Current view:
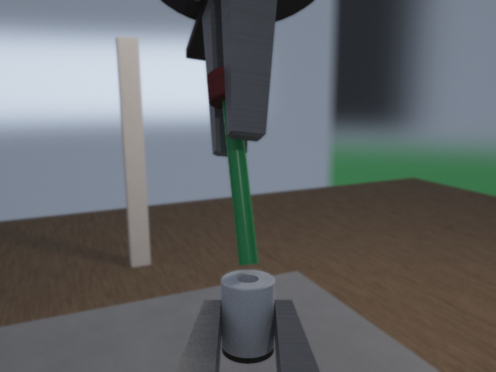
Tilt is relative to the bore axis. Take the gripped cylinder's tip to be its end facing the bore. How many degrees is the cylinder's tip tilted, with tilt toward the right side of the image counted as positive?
6°

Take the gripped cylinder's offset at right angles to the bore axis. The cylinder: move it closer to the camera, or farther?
Closer

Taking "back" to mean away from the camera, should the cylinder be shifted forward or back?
forward

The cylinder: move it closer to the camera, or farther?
Closer

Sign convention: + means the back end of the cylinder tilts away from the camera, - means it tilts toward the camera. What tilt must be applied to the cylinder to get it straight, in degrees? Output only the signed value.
-21
